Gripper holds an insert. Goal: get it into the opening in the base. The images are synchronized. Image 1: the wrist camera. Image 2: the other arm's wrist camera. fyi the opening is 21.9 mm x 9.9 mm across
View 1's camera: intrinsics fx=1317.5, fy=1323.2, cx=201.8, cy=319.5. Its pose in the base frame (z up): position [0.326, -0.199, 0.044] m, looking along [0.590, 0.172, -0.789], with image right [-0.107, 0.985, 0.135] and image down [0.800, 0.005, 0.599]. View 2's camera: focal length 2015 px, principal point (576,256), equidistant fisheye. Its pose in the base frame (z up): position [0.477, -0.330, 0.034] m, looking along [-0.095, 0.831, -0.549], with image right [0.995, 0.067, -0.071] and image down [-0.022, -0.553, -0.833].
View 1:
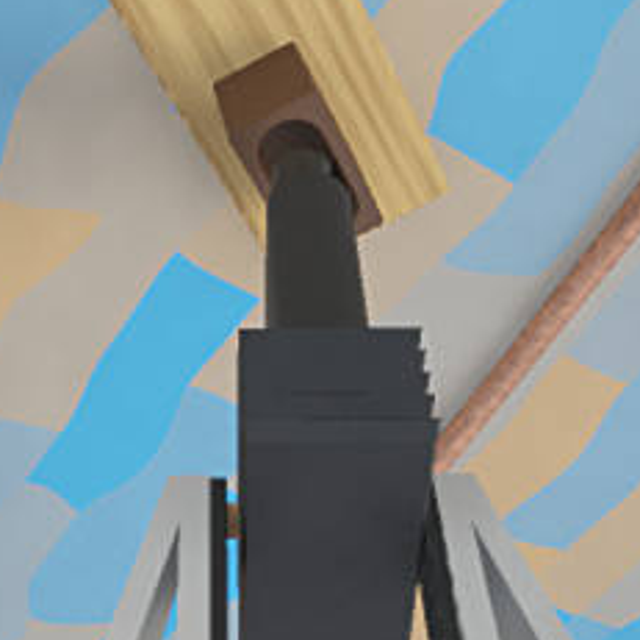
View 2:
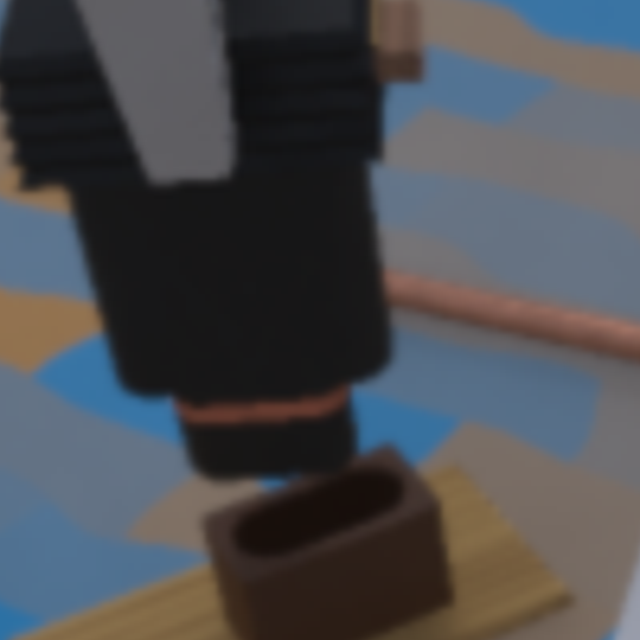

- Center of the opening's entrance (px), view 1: (308,181)
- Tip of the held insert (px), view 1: (299,208)
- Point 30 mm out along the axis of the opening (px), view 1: (354,301)
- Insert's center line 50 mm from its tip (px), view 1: (323,463)
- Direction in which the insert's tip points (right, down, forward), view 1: [0.01, -0.62, 0.78]
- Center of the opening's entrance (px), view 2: (319,510)
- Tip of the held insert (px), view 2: (274,454)
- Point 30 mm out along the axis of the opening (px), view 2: (280,306)
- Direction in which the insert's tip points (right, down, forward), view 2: [0.04, 0.75, 0.66]
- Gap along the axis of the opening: 12.1 mm
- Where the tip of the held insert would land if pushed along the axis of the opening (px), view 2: (290,533)
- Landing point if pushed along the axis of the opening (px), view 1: (283,164)
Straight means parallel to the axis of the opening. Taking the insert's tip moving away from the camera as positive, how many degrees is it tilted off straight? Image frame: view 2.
8°
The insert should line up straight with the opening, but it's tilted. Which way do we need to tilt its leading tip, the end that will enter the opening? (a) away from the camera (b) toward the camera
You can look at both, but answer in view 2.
b
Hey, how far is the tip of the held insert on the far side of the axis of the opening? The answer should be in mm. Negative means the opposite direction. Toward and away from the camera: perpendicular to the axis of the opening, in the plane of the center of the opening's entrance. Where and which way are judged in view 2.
-3.2
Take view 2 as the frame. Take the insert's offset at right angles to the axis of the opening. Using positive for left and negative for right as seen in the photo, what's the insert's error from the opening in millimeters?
+3.9 mm
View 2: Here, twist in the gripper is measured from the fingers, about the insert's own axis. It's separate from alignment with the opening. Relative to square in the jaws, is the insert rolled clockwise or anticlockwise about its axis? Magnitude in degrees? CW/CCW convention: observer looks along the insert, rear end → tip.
0°
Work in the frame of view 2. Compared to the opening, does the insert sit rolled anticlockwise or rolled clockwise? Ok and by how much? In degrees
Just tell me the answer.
Clockwise, 27°
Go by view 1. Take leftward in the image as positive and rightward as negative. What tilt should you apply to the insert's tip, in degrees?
8°
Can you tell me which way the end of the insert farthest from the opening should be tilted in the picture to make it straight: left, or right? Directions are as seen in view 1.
Right
